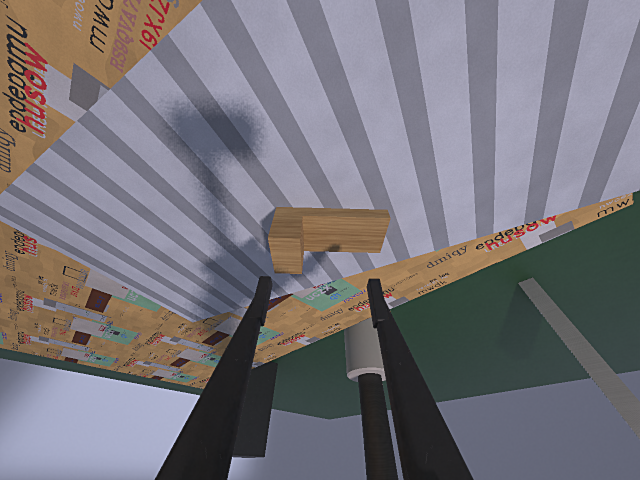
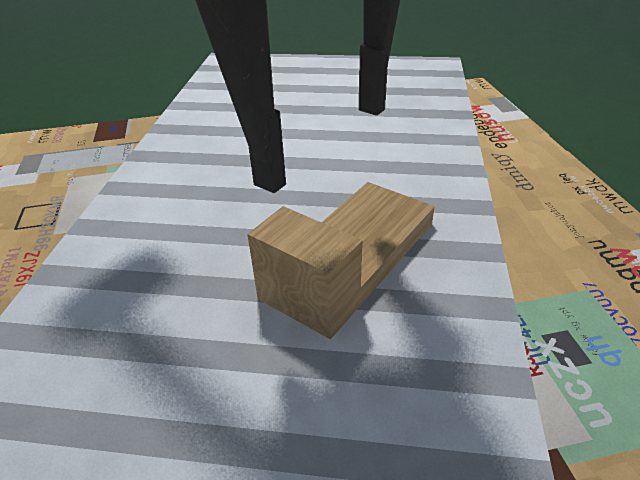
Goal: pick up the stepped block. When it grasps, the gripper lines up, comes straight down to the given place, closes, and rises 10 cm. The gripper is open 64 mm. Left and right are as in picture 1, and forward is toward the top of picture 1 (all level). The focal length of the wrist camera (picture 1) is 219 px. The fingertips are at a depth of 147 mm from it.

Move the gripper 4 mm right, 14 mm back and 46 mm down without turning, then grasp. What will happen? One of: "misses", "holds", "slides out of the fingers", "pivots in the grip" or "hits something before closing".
hits something before closing
